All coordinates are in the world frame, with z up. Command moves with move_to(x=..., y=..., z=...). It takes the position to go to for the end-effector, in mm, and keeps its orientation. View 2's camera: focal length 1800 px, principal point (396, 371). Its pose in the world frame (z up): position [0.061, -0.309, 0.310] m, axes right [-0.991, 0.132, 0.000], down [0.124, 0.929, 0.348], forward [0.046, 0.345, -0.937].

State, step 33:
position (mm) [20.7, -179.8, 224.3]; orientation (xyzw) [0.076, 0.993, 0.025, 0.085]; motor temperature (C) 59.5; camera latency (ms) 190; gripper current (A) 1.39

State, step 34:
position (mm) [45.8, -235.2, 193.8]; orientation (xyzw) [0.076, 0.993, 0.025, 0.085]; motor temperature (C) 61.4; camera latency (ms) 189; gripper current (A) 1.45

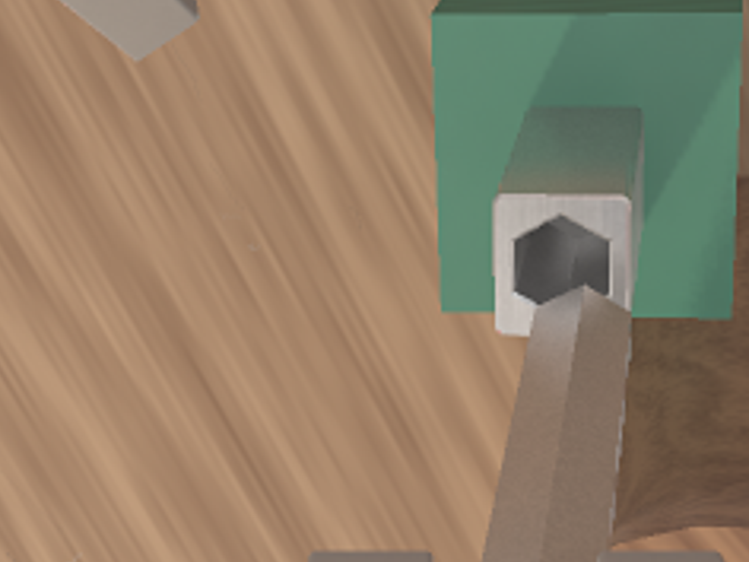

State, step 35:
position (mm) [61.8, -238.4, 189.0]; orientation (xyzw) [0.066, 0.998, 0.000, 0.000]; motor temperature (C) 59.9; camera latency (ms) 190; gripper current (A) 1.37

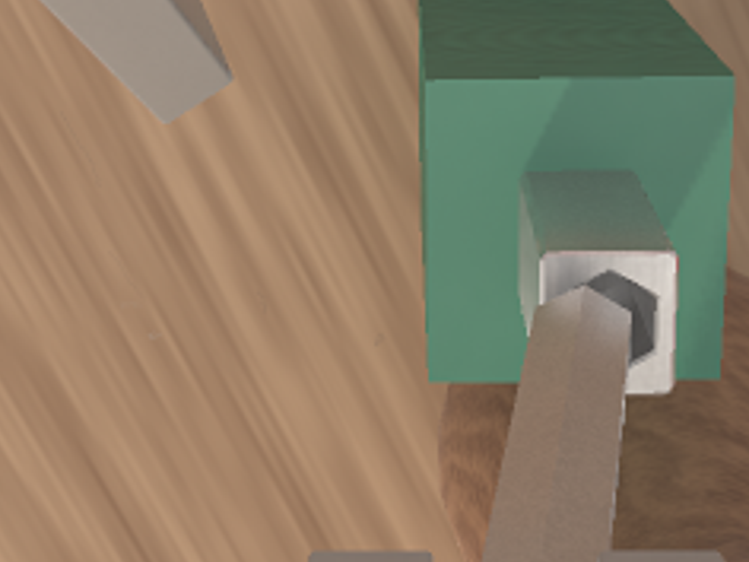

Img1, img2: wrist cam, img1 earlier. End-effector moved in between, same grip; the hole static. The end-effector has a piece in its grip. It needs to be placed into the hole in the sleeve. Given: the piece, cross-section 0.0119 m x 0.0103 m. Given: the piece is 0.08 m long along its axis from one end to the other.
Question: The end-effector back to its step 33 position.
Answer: move_to(x=20.7, y=-179.8, z=224.3)
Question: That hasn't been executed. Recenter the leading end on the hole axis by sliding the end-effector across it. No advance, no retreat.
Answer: move_to(x=58.8, y=-237.8, z=189.0)
